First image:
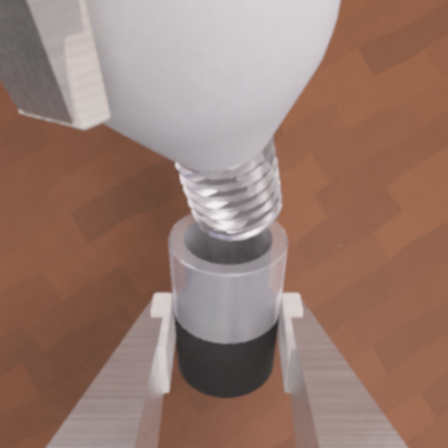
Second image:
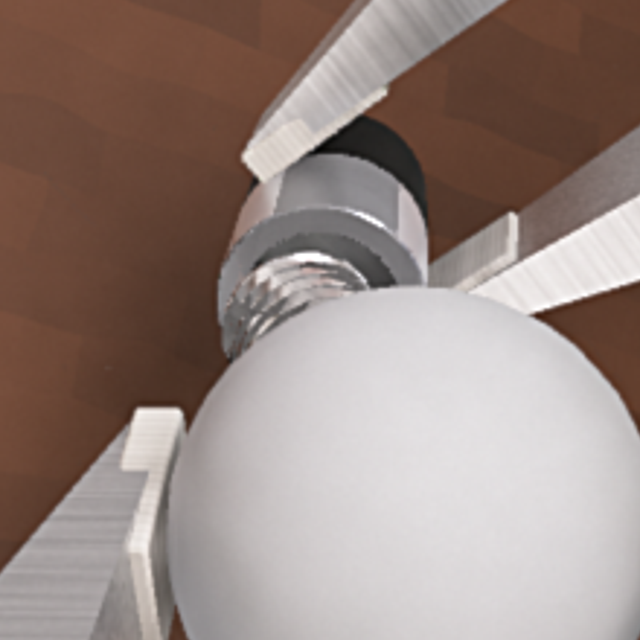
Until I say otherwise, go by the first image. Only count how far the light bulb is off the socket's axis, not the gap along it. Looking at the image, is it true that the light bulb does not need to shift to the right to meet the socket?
Yes
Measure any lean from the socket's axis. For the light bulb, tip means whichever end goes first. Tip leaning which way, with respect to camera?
Away from the camera.
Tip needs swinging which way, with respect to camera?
Toward the camera.
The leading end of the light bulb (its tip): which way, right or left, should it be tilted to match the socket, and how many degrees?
Left, 12°
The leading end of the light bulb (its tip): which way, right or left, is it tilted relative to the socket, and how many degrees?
Right, 12°
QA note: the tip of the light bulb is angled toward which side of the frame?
Right
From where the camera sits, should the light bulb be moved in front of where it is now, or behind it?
in front
